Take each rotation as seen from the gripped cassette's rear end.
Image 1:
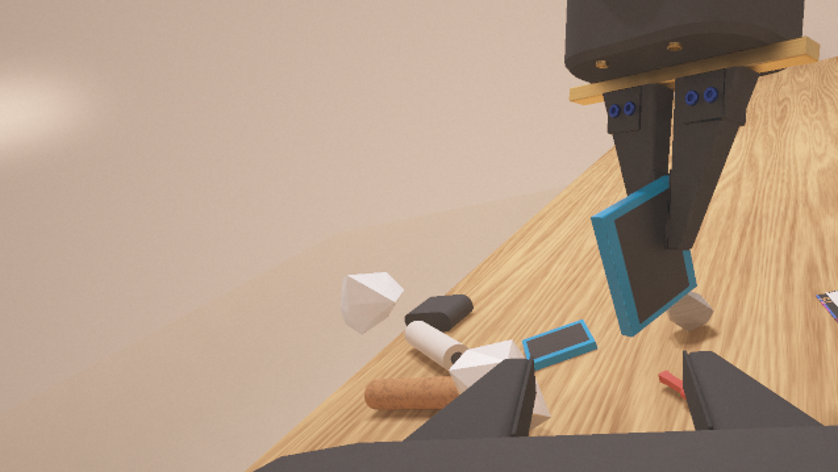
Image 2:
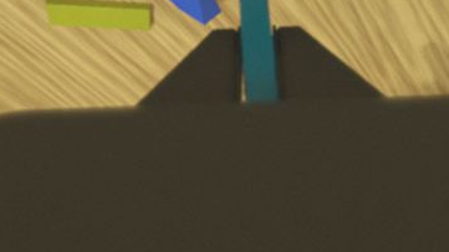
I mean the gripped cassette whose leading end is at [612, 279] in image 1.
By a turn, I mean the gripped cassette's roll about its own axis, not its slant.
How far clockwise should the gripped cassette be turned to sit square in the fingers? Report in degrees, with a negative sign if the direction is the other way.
1.8
